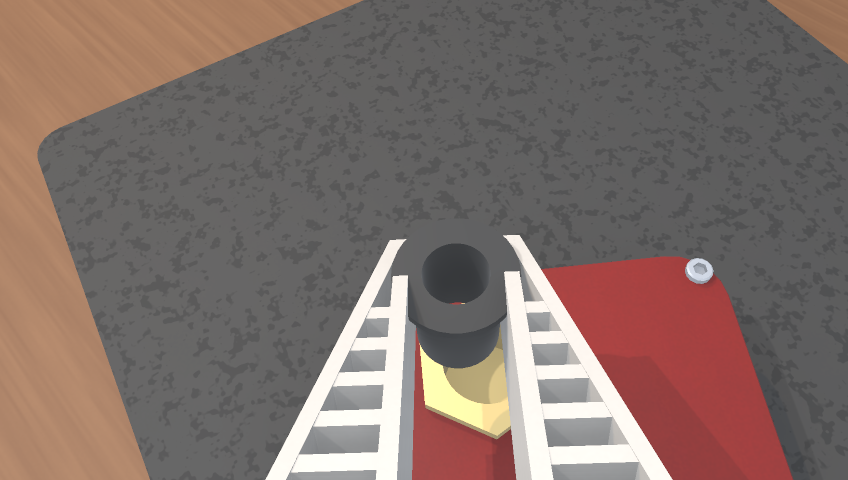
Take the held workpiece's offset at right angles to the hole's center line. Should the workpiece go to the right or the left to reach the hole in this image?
The right
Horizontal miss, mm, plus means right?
-6.1 mm
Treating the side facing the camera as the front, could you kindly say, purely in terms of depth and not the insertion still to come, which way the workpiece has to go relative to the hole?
Toward the back
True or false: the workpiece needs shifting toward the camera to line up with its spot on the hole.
False
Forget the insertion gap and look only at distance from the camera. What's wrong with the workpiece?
Too close to the camera.
